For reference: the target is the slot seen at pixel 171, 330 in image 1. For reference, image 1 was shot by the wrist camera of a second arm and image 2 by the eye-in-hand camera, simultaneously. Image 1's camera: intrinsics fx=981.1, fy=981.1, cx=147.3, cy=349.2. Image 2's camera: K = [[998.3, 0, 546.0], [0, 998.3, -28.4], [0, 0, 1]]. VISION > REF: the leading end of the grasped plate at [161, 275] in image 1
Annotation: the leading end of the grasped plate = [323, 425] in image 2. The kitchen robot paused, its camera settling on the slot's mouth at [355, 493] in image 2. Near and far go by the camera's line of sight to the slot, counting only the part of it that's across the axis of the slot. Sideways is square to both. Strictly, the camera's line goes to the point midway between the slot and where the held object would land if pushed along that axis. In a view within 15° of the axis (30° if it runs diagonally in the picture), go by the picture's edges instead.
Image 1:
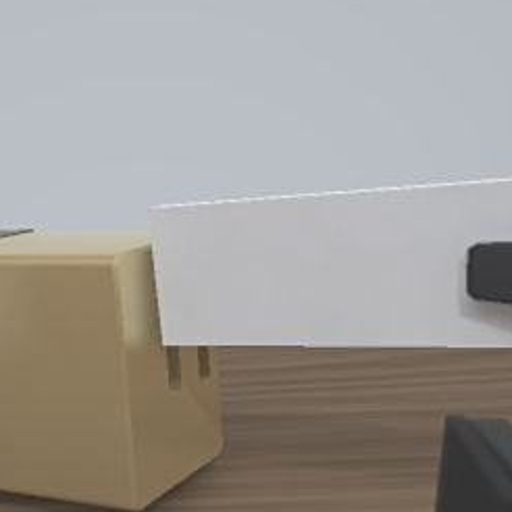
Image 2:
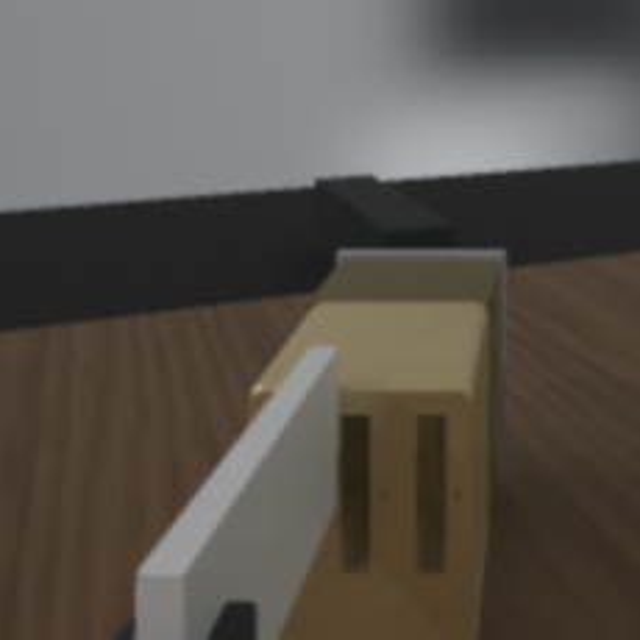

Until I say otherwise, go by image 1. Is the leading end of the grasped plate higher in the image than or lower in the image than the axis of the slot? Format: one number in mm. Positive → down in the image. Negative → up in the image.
-14.0
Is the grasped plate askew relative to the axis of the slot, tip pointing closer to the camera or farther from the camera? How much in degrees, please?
1° farther
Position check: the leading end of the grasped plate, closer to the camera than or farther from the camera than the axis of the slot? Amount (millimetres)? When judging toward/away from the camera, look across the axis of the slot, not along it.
9.6 mm closer
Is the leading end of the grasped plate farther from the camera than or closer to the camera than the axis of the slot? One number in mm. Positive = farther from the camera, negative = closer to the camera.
-9.6
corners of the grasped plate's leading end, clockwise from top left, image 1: [147, 208], [159, 205], [174, 339], [162, 344]
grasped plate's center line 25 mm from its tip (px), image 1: [252, 272]
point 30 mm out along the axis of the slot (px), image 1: [278, 335]
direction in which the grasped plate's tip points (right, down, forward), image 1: [-0.86, -0.01, 0.52]
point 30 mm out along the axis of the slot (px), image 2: [325, 571]
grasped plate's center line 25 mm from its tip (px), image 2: [295, 475]
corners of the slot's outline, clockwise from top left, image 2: [340, 414], [370, 414], [369, 572], [340, 572]
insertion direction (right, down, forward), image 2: [0.00, 0.02, 1.00]
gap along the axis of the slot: 1.9 mm
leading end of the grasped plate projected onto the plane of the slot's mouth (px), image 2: [325, 421]
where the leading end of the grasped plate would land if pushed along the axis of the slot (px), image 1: [154, 275]
